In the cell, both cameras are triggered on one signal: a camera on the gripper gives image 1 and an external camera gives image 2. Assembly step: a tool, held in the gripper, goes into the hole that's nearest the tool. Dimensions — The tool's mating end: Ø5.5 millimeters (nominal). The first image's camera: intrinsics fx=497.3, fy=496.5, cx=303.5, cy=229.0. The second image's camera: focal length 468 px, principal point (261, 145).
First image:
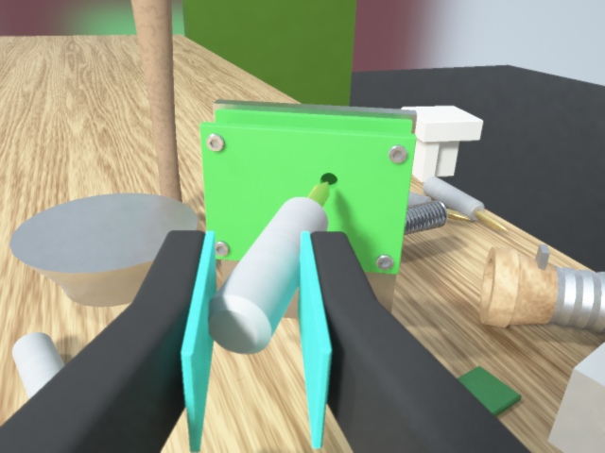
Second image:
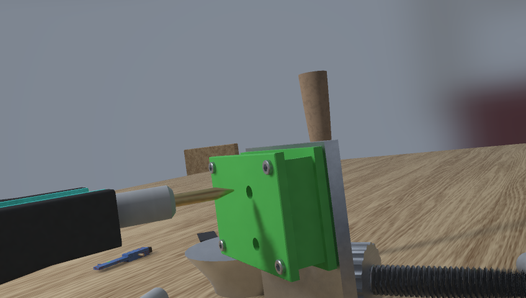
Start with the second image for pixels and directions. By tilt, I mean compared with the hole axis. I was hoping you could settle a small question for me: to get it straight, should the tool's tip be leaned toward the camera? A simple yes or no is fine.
No
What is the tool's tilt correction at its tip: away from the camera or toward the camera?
The tip needs 9° away from the camera.
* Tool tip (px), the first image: (327, 182)
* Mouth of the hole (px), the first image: (328, 181)
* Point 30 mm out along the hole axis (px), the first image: (321, 219)
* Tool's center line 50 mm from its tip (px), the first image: (279, 258)
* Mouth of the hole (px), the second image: (249, 192)
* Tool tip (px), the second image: (233, 190)
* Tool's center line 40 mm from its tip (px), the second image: (141, 206)
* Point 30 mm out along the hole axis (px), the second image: (185, 204)
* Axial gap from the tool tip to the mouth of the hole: 7.2 mm
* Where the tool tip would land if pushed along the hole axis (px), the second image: (248, 187)
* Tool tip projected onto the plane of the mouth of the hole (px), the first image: (328, 175)
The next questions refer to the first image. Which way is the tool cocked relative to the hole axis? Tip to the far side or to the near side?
Near side
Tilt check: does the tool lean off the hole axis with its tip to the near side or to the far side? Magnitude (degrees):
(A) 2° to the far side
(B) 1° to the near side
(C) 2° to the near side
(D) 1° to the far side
C
